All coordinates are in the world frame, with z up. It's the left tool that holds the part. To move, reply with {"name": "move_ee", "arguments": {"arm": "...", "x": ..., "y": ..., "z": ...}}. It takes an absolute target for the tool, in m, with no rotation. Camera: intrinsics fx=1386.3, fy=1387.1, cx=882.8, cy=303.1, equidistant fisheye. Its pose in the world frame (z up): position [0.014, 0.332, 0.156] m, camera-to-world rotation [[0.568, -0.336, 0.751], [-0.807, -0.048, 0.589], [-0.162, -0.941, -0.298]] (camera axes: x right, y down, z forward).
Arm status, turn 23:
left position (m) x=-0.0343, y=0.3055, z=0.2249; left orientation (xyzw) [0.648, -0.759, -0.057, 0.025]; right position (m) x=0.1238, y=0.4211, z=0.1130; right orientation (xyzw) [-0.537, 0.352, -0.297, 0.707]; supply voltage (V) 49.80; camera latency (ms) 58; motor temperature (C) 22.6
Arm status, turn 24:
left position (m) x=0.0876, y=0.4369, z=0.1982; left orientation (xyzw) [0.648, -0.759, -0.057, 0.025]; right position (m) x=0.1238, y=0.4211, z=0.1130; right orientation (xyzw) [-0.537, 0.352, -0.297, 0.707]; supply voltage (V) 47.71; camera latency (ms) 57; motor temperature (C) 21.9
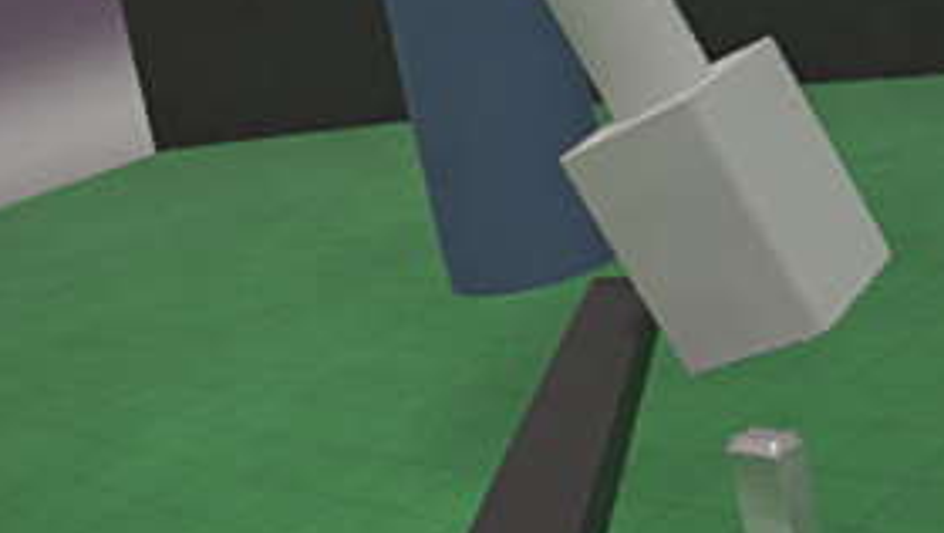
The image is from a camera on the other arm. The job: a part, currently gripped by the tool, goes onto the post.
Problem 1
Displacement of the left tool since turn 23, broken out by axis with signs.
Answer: x=0.1219, y=0.1314, z=-0.0267

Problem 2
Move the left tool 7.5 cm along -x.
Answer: {"name": "move_ee", "arguments": {"arm": "left", "x": 0.0126, "y": 0.4369, "z": 0.1982}}
